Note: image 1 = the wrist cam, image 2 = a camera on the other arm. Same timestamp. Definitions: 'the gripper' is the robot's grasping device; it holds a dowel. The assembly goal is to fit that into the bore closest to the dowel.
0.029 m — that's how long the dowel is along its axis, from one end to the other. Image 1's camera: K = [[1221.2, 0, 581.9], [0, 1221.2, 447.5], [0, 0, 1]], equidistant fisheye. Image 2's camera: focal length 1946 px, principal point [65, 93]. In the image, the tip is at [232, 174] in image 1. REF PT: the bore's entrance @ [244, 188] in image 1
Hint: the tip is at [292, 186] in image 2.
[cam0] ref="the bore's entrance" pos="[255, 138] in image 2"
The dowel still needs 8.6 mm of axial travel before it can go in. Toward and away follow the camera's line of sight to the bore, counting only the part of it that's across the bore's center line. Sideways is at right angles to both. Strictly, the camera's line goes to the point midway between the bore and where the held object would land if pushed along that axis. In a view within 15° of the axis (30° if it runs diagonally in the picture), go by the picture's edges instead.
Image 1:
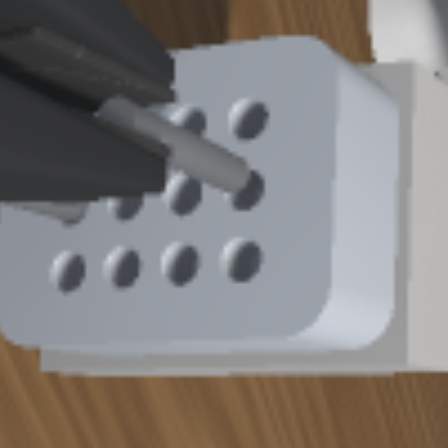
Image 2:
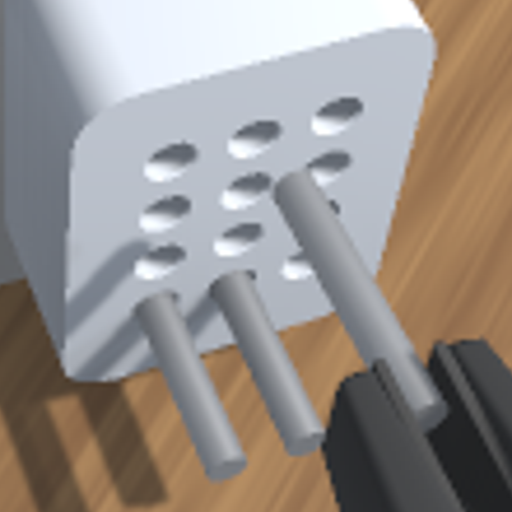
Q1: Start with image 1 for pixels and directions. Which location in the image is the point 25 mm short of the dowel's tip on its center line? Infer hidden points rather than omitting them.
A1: [132, 127]
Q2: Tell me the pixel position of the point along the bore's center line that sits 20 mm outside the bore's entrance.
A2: [161, 156]
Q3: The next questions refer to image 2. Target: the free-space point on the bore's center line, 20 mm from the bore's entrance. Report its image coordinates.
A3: [335, 295]
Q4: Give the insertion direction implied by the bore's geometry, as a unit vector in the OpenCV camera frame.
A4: [-0.33, -0.75, 0.58]
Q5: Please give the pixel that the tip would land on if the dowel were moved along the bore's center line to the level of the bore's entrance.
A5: [258, 120]
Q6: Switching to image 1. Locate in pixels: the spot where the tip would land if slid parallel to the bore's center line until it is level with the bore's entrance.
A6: [265, 187]
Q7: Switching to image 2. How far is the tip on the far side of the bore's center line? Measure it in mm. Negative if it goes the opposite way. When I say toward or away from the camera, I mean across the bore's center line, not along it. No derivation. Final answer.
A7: -3
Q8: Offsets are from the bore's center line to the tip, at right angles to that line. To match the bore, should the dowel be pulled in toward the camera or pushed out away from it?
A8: Pushed out
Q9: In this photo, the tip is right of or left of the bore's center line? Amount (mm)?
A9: Right, 1 mm
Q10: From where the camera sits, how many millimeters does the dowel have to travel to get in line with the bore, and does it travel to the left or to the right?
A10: 1 mm, to the left
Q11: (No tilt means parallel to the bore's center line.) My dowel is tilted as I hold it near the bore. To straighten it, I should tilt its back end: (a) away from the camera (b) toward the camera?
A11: a
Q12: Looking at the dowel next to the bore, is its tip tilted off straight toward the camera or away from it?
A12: Its tip is tilted off away from the camera.
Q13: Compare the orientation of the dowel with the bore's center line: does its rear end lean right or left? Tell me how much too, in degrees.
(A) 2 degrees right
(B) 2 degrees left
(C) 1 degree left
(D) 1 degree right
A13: A
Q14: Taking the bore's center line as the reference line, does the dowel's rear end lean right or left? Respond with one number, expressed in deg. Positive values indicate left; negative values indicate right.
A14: -2
